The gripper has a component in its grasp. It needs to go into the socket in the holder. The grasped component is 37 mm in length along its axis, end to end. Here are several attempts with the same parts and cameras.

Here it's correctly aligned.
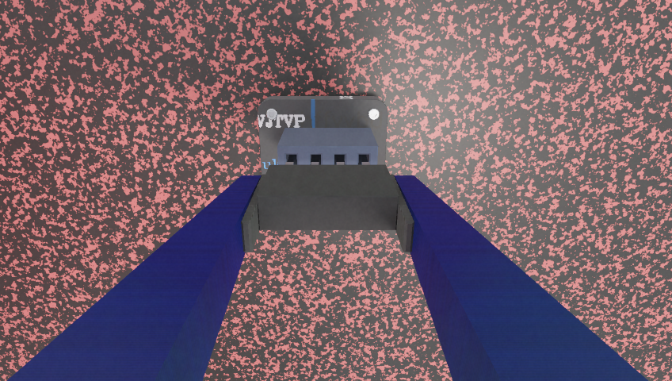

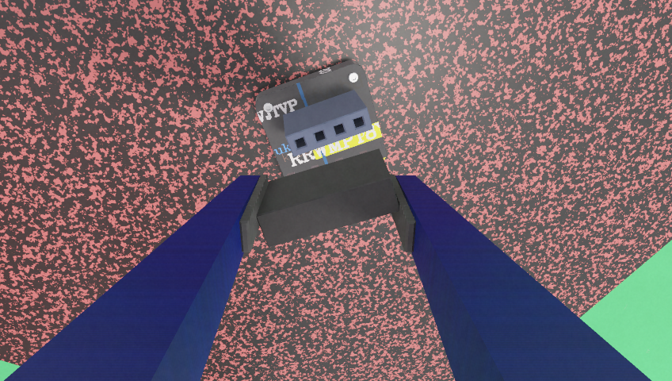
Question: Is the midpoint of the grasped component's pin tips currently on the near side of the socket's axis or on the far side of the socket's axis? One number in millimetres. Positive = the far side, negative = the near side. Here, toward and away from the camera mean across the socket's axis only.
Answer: -2.3

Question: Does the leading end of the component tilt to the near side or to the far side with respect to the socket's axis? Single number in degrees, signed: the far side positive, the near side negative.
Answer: 8

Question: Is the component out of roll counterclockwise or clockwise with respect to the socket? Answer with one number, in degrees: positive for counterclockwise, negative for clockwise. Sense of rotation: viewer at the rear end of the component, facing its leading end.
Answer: -1

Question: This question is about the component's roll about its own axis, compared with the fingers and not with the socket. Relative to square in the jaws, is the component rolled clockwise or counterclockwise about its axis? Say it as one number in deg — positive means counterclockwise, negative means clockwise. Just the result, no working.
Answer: 17

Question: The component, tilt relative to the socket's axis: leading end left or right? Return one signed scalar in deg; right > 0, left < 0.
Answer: 5
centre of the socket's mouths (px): [329, 133]

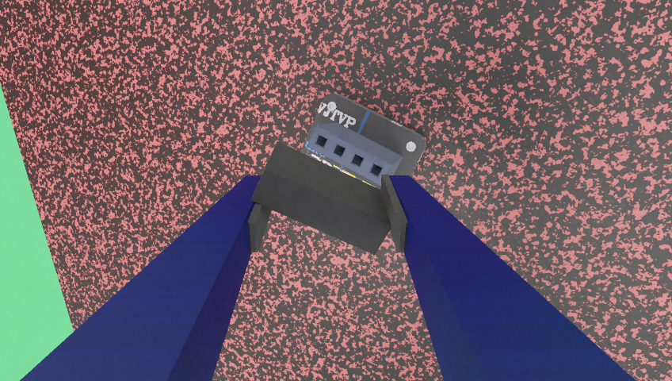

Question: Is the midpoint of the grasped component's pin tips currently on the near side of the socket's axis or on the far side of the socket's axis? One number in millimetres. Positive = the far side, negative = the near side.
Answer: 0.0

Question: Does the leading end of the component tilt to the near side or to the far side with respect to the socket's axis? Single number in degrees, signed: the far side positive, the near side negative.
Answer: 13

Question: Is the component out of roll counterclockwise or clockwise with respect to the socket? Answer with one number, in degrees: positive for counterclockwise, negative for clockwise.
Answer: -3

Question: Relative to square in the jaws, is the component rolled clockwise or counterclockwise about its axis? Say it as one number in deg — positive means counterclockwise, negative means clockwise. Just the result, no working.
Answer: -26

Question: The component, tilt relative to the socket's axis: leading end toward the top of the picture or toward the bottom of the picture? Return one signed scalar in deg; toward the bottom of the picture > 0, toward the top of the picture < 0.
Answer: -16
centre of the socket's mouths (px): [347, 155]

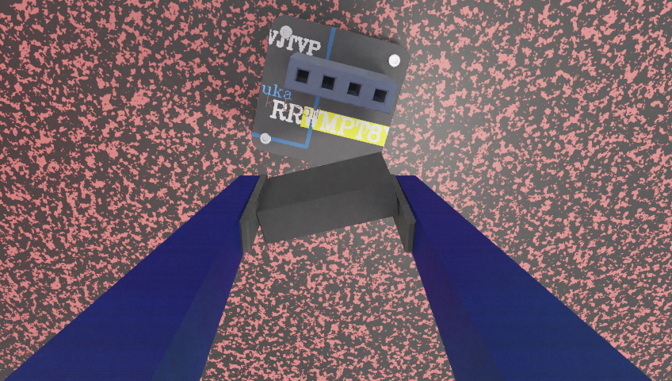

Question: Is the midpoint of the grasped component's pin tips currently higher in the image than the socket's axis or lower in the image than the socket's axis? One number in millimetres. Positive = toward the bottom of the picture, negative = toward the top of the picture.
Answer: 24.3

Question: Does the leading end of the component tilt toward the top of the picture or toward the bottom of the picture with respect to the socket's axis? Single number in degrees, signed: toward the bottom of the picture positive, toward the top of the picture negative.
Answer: 0

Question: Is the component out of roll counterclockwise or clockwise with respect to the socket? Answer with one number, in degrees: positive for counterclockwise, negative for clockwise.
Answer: 28

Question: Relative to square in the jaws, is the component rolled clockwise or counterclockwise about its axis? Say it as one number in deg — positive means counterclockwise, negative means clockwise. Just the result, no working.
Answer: 14

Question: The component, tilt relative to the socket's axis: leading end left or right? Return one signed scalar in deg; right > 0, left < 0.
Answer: 0
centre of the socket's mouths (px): [341, 86]

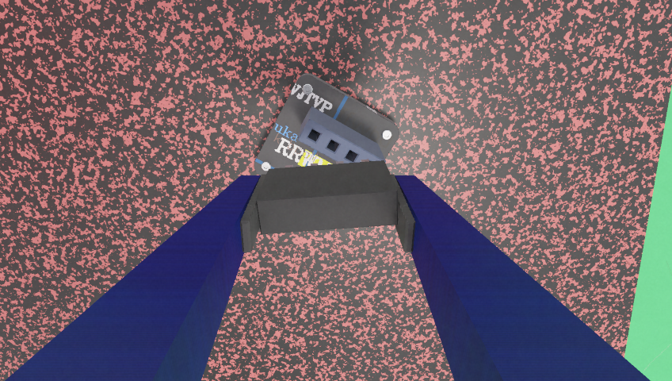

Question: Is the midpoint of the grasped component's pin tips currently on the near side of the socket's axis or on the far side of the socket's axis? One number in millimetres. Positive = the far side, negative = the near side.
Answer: -2.2

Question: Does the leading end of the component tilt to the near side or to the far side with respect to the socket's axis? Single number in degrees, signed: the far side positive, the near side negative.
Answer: 0

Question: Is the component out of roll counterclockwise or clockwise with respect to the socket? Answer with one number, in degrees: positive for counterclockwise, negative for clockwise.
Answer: 34

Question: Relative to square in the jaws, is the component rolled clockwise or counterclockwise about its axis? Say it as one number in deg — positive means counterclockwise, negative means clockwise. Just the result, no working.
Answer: 4

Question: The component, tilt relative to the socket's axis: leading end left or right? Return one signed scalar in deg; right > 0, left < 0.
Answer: 0
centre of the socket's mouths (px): [342, 151]

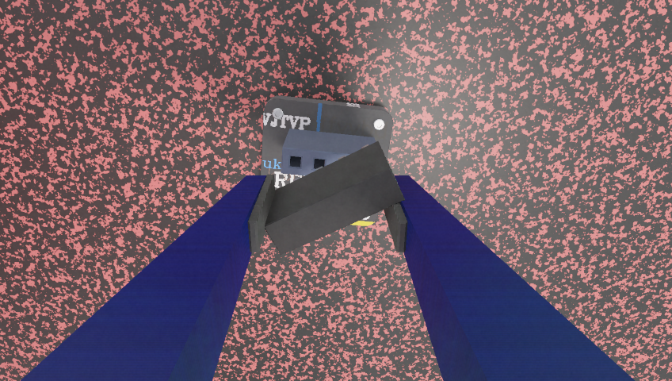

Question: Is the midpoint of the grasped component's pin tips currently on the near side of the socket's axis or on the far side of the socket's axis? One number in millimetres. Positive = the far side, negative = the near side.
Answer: -2.0

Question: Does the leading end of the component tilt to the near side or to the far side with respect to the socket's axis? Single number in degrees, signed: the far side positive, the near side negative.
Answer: 0

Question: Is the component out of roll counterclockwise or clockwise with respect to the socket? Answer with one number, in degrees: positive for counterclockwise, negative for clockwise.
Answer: 33

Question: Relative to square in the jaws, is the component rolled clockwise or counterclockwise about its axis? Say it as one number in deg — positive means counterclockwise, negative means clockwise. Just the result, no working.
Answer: 26

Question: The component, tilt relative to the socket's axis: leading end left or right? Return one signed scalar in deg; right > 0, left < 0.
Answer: 0
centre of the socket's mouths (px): [331, 165]

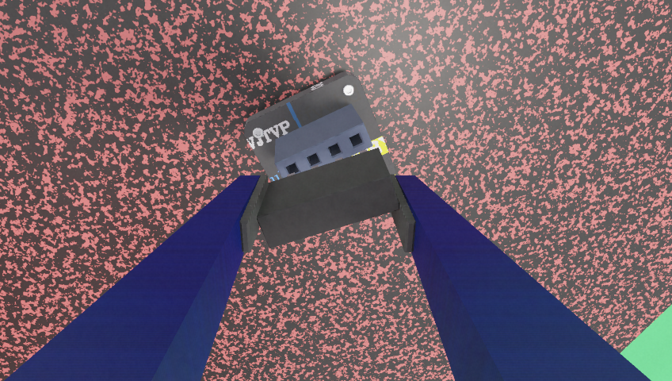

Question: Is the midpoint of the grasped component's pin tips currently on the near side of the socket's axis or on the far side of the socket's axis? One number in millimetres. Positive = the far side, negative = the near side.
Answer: -0.5

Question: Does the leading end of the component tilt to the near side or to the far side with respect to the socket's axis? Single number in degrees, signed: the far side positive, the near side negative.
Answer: 5

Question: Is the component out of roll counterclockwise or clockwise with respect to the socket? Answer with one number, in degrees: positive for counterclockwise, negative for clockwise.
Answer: -6

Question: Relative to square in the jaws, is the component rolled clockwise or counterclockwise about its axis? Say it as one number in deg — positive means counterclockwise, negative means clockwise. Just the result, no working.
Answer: 19

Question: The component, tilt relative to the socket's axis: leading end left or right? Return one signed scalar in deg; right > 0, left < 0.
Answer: 5
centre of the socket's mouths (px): [324, 155]

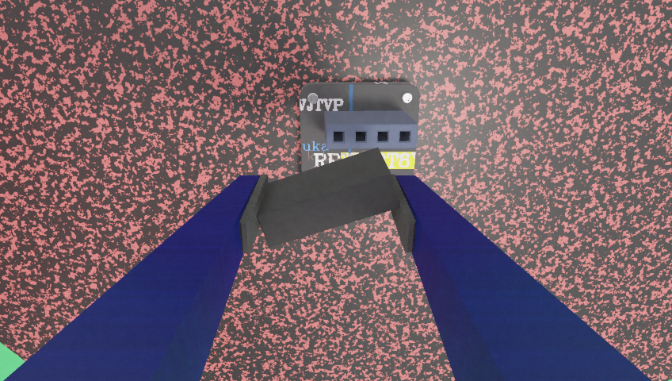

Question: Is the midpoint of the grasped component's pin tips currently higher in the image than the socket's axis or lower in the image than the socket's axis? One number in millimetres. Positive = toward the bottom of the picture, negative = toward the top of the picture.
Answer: 4.6

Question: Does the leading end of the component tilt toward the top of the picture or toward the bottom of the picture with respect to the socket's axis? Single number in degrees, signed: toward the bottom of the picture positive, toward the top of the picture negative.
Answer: 0

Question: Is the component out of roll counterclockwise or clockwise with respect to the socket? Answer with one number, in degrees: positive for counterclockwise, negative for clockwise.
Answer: 19

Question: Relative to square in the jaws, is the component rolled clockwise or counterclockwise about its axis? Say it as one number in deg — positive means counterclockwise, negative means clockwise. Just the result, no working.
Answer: 19

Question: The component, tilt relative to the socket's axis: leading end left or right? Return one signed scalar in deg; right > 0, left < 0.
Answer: 1
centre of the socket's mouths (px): [371, 136]
